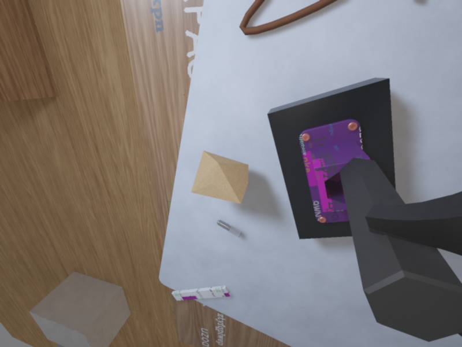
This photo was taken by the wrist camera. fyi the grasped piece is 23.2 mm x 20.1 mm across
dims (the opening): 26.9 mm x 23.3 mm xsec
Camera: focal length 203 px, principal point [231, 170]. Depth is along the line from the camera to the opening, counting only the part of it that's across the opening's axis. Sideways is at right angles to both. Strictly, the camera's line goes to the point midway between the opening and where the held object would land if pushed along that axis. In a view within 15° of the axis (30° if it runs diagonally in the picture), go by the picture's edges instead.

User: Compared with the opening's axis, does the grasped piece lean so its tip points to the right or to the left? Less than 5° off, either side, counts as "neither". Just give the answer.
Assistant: neither

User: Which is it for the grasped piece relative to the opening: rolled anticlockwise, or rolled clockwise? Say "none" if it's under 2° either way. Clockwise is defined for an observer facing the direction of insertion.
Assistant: Anticlockwise

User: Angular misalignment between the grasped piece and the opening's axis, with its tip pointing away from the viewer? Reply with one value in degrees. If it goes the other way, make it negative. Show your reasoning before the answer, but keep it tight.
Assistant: Tip at [359, 173]
50 mm back along its center line: [376, 215]
If it were straight, that would be at [391, 222]
The difference has a component of 10.6 px toward the viewer
At about 1.98 px/mm, that's 10.6 / 1.98 = 5.4 mm
Its rear end leans asin(5.4 / 50) = 6° that way, so its tip points away from the viewer
Answer: 6

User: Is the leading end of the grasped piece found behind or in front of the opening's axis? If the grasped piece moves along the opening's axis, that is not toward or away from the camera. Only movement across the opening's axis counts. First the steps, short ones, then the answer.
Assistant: Tip at [359, 173], opening at [344, 187]
Gap along the axis ≈ 1.4 mm
Pushed straight in, it lands at [358, 172]
Its miss has a component of 9.4 px toward the viewer
Scale that way ≈ 1.36 px/mm
Offset = 9.4 / 1.36 = 6.9 mm
Answer: In front
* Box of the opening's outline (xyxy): [324, 170, 364, 203]
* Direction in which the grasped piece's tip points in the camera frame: [0.38, -0.35, 0.85]
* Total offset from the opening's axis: 13.6 mm
